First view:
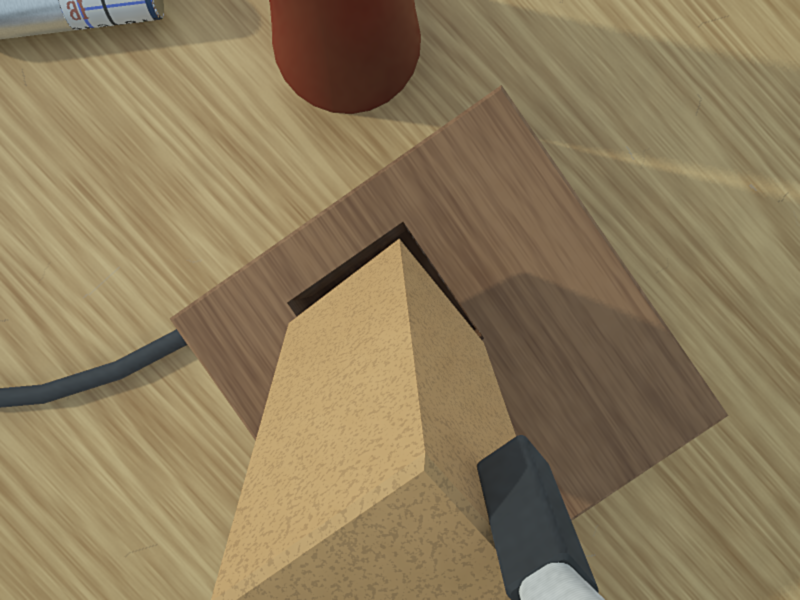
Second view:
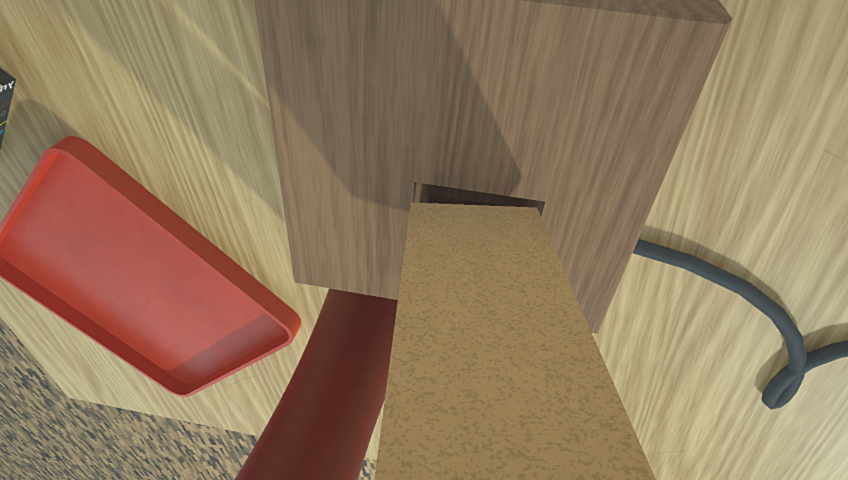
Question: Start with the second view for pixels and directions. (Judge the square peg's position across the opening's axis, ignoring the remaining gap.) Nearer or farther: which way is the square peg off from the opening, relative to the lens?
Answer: Nearer
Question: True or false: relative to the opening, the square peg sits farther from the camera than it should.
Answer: False
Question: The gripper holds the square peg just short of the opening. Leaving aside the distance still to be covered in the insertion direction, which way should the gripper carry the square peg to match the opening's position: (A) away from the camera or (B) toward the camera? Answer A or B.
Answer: A
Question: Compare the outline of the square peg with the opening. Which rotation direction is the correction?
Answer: Clockwise
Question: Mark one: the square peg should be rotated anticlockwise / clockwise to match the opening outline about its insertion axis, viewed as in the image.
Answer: clockwise
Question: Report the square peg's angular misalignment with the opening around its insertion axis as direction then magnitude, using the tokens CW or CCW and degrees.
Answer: CCW 3.2
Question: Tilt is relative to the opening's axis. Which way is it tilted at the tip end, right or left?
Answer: left
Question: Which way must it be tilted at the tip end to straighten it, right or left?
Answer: right
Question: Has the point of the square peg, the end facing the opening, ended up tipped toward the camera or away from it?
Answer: Away from it
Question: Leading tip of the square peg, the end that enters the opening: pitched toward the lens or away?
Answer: Away
